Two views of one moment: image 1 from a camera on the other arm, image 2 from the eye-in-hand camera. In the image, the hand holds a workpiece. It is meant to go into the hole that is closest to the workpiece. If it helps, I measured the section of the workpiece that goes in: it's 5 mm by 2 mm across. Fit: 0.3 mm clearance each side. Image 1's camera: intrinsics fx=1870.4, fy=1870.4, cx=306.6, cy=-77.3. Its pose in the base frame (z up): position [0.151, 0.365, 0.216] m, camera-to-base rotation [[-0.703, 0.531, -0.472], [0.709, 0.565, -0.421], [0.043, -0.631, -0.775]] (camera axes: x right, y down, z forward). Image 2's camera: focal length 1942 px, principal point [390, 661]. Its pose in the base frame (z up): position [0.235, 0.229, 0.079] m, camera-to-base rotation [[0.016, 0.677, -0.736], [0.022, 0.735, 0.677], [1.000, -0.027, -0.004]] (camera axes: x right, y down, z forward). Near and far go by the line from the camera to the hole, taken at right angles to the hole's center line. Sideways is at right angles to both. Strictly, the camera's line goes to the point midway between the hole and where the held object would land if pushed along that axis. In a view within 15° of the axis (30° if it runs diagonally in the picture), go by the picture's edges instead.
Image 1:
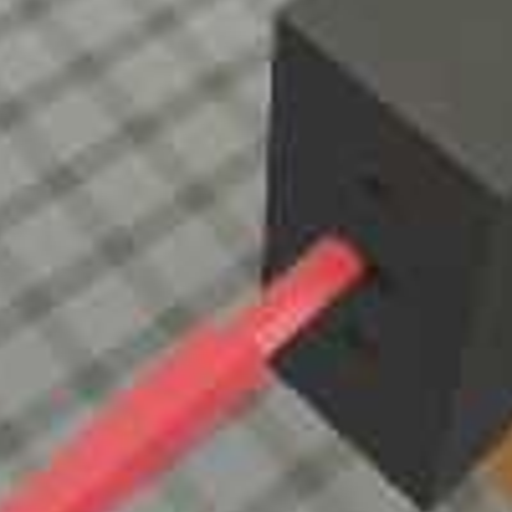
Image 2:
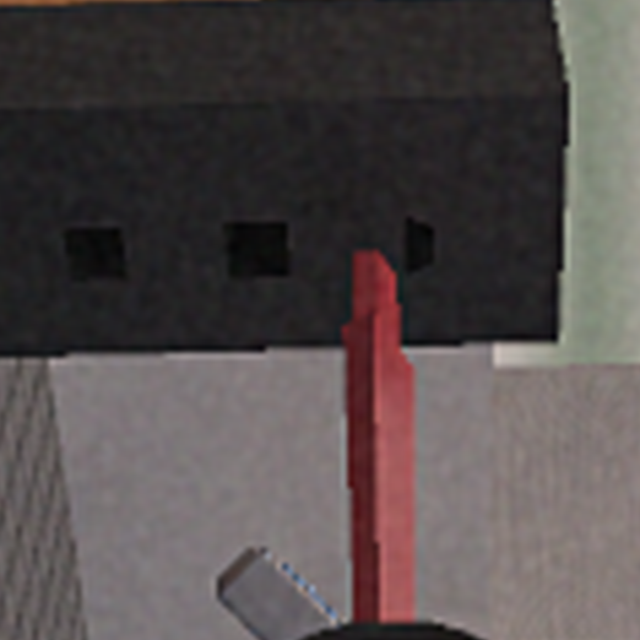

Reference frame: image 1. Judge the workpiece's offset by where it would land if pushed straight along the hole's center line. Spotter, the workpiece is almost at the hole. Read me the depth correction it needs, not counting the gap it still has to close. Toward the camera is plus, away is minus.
+3.6 mm
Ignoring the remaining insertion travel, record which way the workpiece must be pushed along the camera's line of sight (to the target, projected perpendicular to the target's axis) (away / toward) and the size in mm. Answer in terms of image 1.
Toward, 3.6 mm
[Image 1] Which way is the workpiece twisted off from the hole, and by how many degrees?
Counterclockwise, 30°
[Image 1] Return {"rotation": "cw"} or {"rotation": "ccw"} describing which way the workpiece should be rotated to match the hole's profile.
{"rotation": "cw"}
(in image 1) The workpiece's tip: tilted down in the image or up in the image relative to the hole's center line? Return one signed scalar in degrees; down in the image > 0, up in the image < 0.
0
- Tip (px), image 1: [342, 250]
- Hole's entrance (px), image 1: [388, 198]
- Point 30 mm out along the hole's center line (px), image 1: [116, 437]
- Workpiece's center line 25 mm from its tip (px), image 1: [118, 449]
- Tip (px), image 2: [377, 269]
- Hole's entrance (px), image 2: [418, 245]
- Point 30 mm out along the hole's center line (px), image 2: [428, 449]
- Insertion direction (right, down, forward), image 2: [-0.02, -0.68, 0.74]
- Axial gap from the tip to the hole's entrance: 4.6 mm
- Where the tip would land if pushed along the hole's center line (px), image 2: [377, 241]
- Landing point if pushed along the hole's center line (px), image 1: [380, 217]
